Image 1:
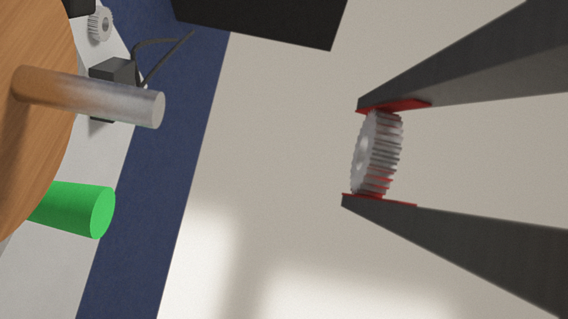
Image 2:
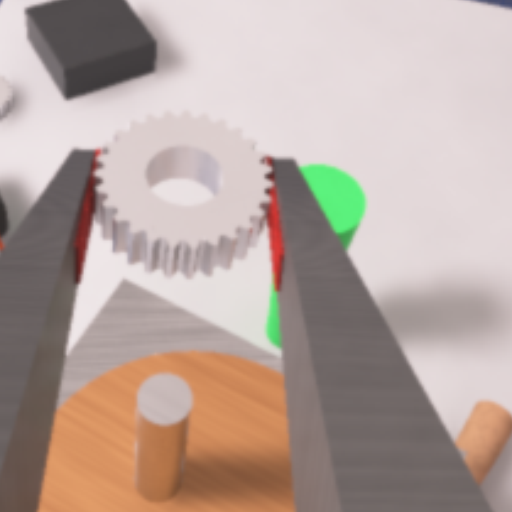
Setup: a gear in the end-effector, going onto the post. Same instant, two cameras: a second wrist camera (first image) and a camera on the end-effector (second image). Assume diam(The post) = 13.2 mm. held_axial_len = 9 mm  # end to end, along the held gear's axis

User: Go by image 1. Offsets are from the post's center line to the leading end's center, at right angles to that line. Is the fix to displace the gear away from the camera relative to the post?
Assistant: No
